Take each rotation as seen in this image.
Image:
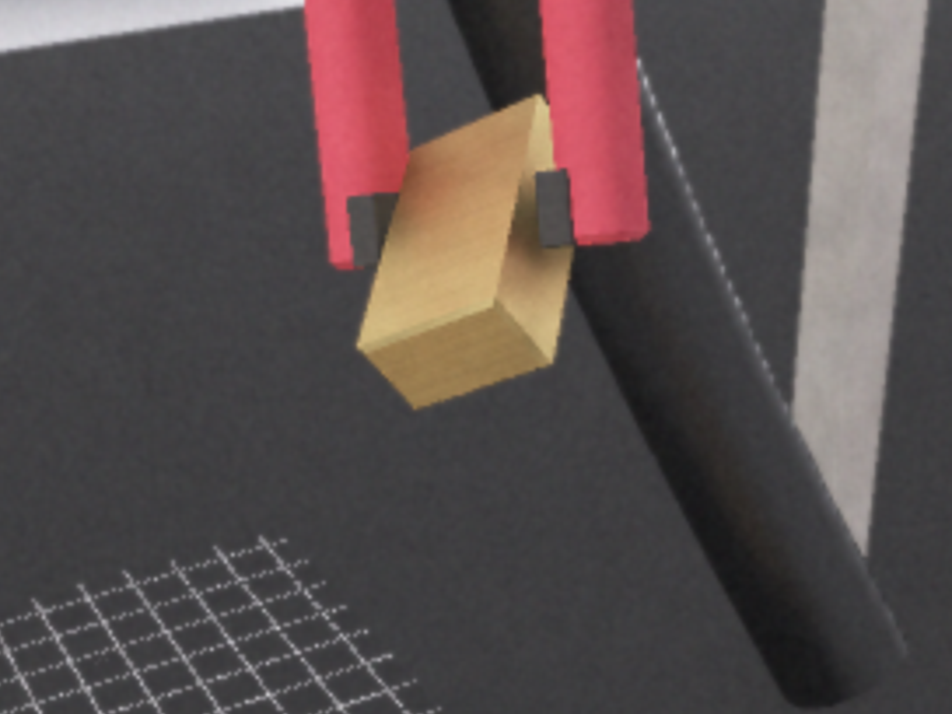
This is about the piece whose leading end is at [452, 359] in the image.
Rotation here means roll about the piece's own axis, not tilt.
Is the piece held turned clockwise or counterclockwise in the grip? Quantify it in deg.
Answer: 11.5° counterclockwise
